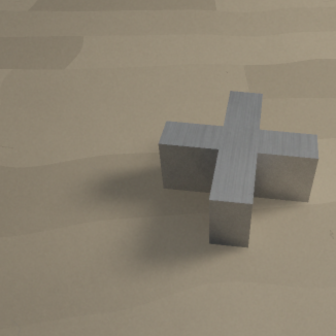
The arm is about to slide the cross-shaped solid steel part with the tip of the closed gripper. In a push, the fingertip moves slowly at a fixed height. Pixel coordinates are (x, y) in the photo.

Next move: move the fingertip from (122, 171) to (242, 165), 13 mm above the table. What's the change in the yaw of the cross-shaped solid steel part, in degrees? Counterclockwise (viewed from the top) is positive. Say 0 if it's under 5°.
0
